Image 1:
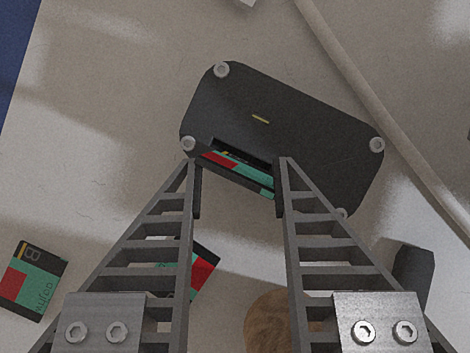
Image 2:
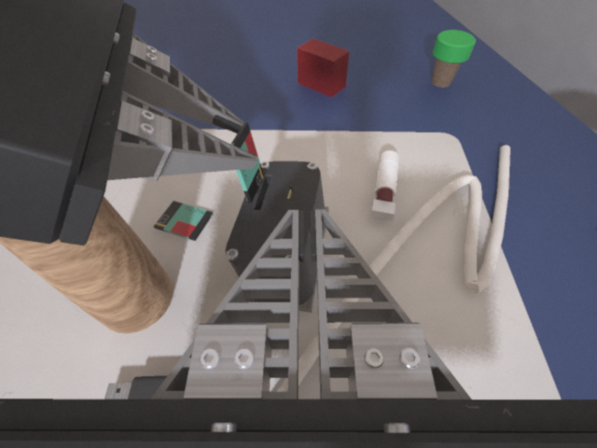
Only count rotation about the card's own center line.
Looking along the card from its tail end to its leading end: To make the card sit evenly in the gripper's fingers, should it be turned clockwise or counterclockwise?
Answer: Counterclockwise
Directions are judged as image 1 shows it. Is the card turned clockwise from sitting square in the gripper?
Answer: Yes
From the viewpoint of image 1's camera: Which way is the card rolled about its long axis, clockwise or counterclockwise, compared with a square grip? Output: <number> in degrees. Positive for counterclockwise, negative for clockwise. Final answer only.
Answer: -25
